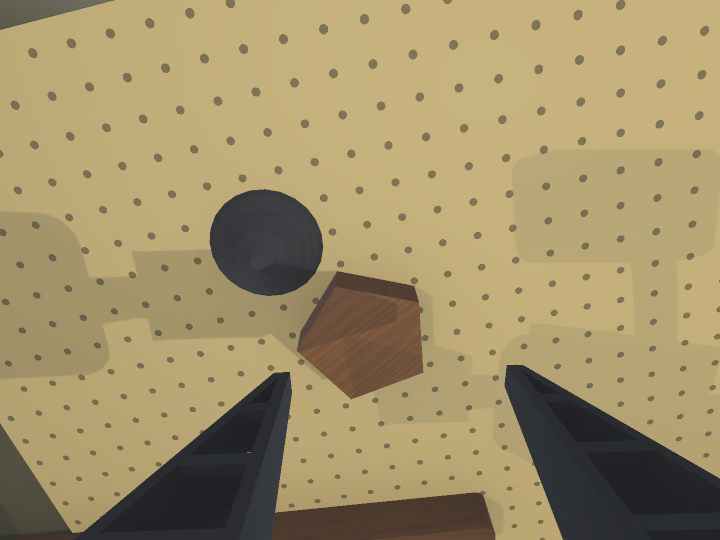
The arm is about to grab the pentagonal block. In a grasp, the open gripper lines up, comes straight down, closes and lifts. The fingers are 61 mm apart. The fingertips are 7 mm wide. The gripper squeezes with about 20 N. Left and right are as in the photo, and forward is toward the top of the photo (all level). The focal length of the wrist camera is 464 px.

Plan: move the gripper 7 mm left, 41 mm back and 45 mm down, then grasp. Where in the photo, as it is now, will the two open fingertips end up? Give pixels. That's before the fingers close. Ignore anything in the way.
(293, 399) and (443, 394)

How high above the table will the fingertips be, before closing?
8 mm

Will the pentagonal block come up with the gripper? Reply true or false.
false
